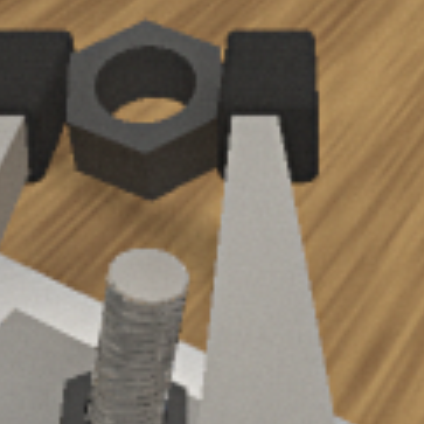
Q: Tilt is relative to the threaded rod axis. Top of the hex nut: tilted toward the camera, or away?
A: Toward
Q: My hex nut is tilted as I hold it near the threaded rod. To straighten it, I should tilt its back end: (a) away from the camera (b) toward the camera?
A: a
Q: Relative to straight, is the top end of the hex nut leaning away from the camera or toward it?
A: It leans 15 degrees toward the camera.
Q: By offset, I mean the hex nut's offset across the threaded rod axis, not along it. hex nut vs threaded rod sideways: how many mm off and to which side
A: 2.2 mm, left
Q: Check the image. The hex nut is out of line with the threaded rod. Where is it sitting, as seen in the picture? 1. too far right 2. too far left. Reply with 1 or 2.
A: 2
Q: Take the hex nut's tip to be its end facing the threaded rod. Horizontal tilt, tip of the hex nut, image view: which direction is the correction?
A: Left
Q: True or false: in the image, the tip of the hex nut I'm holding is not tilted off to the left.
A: True
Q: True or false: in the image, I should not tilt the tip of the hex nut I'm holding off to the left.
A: False
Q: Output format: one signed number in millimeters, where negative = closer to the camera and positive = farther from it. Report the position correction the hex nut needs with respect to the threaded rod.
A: 1.4
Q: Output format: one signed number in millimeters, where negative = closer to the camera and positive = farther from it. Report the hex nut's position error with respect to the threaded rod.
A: -1.4
